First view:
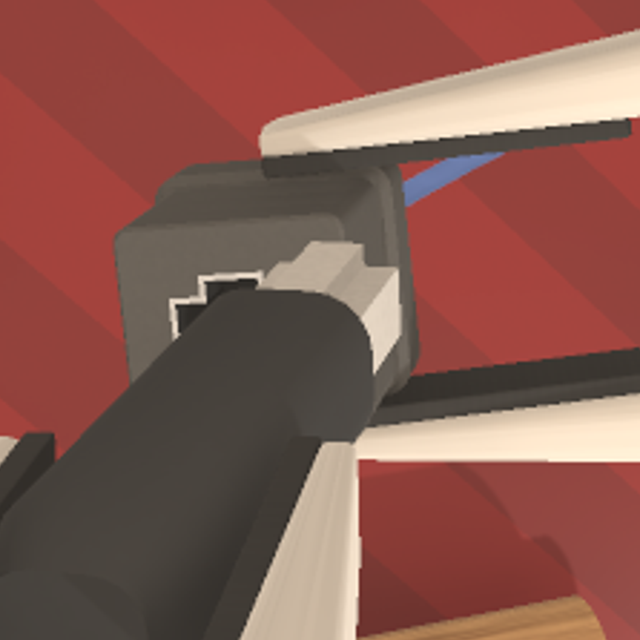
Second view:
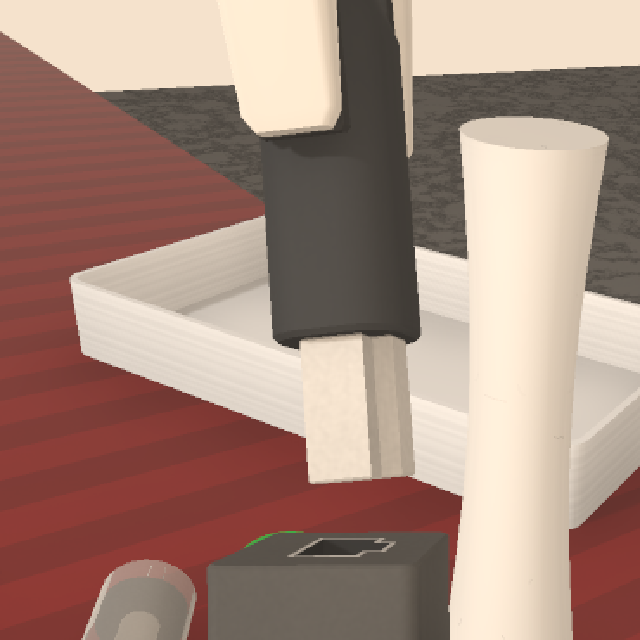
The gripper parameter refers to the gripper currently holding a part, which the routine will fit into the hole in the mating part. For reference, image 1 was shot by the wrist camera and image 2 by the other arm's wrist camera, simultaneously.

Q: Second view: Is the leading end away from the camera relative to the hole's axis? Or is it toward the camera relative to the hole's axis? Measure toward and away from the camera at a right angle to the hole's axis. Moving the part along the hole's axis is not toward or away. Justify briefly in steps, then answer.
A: The second view: leading end at (359, 480), hole at (338, 547)
The first view: leading end at (340, 296), hole at (237, 334)
Let g be the gap along the axis, d the offset away from the second view's camera, and s the offset to the right in the second view
s ≈ 2.3 mm
In the second view it looks 7.0 mm out along the axis: 0.99 g + 0.16 d = 7.0
In the first view it looks -8.9 mm out along the axis: 0.42 g + 0.8 d - 0.42 s = -8.9
Solving: g = 9.5 mm, d = -14.9 mm
Final answer: toward
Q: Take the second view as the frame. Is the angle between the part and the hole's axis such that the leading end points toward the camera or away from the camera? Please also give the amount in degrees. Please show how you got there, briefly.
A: If it were straight, the part would be seen about 84° from end-on
It's seen about 91° from end-on
Its back end leans 91 - 84 = 7° away from the camera, so its leading end points toward the camera
Final answer: 7 degrees toward
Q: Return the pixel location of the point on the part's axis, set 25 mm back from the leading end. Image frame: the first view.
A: (244, 418)
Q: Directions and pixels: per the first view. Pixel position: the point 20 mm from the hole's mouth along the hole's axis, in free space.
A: (171, 407)
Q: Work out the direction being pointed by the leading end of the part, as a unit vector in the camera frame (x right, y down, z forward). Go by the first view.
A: [0.18, -0.18, 0.97]
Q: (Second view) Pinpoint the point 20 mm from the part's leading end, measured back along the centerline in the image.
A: (346, 296)
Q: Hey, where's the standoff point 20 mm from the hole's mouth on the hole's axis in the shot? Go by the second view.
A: (337, 382)
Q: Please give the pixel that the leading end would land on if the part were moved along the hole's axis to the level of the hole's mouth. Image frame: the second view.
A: (359, 568)
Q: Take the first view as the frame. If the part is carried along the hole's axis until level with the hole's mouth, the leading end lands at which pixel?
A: (362, 268)
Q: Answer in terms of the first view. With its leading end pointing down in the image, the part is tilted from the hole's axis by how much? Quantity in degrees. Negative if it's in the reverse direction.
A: -5
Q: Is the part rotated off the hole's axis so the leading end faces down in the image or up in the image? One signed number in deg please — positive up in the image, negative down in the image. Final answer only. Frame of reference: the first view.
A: +5
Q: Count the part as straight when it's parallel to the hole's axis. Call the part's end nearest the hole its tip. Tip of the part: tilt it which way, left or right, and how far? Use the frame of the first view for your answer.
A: 5° to the left
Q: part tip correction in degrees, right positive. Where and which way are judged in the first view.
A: -5
